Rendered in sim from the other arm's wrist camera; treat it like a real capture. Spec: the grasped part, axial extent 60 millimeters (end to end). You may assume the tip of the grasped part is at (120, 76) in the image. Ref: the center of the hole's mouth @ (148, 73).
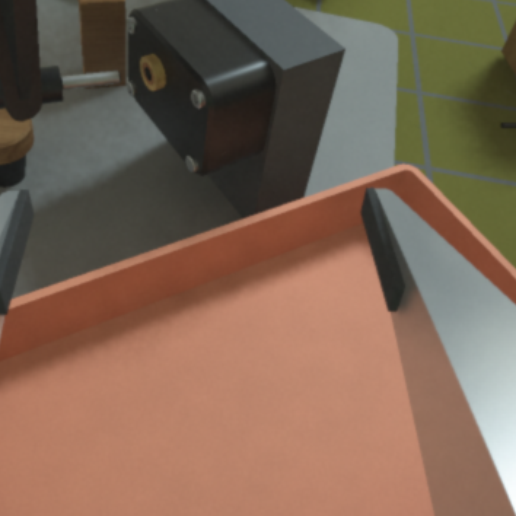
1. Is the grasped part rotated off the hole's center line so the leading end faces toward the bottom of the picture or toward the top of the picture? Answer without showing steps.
Down
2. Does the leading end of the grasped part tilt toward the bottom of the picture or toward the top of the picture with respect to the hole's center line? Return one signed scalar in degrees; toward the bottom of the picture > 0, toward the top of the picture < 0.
10
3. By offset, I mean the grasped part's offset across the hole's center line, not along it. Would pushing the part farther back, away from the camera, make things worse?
Yes
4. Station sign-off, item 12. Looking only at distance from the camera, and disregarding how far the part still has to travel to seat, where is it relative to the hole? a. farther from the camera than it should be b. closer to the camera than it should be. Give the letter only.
a
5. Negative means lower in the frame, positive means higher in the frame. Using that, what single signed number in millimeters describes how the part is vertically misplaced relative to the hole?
+1.6 mm
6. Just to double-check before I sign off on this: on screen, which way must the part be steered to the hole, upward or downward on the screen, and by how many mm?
Downward, 1.6 mm
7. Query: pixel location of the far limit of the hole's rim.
(145, 74)
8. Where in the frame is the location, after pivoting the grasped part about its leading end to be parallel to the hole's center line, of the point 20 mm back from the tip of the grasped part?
(58, 95)
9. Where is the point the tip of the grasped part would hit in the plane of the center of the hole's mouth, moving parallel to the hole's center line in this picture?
(137, 71)
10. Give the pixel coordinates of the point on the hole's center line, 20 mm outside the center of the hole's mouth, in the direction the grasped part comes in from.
(86, 93)
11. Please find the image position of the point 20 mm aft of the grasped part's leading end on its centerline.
(53, 84)
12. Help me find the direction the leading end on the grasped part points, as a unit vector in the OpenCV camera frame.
[0.95, -0.13, 0.29]
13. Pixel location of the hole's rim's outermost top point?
(146, 66)
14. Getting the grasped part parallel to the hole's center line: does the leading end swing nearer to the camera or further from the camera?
Further
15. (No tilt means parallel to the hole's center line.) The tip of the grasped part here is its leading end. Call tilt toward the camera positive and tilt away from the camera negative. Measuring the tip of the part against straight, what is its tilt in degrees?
+10°
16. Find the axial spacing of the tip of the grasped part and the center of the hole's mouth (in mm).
6.0 mm
